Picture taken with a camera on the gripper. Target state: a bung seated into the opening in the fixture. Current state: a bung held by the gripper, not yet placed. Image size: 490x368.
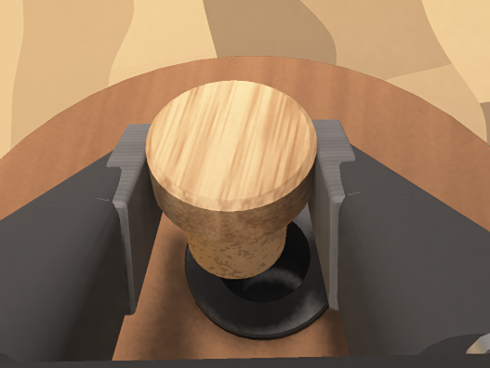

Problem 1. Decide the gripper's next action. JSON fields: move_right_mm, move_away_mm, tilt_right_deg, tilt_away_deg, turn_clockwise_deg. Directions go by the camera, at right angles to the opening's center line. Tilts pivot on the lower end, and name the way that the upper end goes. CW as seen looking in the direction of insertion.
{"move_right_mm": 3.4, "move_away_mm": 1.8, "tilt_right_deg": -7, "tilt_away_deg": -9, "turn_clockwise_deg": 0}
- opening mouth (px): (262, 255)
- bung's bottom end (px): (236, 235)
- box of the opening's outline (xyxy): [215, 211, 310, 302]
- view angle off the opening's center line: 21°
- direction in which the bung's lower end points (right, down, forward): [0.03, 0.68, 0.73]
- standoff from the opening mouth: 16 mm
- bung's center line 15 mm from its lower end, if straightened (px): (224, 193)
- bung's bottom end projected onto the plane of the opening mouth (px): (246, 269)
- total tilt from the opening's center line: 11°
